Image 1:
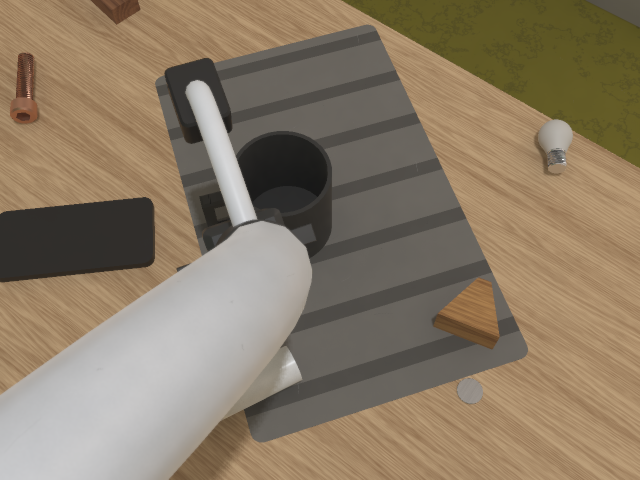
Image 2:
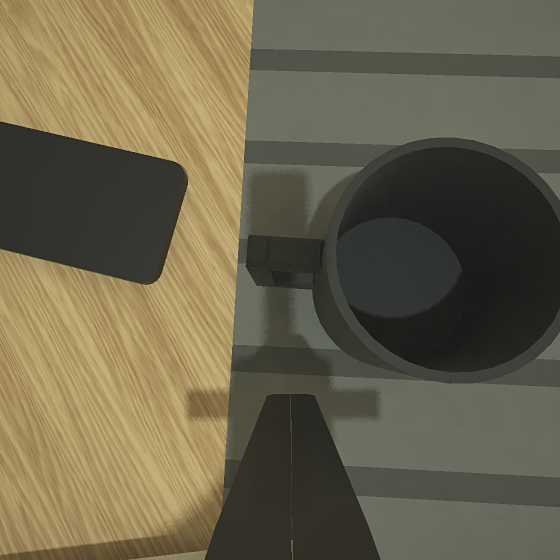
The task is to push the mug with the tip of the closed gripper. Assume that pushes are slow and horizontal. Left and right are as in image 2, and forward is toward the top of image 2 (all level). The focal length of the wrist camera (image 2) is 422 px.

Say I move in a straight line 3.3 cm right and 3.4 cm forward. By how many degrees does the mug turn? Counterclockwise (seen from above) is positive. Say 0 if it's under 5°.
0

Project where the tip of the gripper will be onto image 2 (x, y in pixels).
[387, 297]

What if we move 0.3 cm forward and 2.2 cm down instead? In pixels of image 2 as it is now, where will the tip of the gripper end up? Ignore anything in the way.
[290, 384]

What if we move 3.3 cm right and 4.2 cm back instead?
[394, 536]
